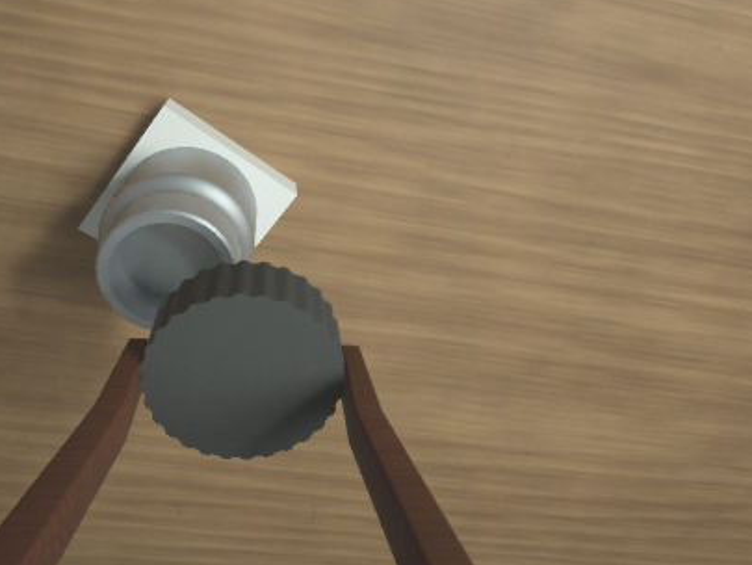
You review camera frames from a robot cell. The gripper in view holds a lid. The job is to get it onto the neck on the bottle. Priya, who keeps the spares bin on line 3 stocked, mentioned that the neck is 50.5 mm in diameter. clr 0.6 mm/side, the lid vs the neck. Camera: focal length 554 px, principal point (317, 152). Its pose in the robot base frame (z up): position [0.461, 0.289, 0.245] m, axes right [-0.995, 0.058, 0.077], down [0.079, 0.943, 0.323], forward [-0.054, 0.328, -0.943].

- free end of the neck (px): (166, 274)
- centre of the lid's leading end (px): (246, 341)
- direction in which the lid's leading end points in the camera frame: [-0.07, -0.33, 0.94]
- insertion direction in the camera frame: [-0.08, -0.32, 0.94]
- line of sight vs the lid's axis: 38°
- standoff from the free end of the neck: 35 mm
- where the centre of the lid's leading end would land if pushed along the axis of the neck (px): (251, 279)
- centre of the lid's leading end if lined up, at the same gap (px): (145, 337)

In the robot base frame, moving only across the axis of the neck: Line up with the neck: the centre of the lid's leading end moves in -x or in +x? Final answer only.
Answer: +x

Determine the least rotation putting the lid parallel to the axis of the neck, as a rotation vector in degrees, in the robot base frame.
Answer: [1, 0, 0]

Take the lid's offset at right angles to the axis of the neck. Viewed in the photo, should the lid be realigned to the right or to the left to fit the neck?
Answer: Left

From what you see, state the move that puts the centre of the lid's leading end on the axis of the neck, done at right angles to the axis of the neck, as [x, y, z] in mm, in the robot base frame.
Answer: [29.7, -5.0, 0.0]
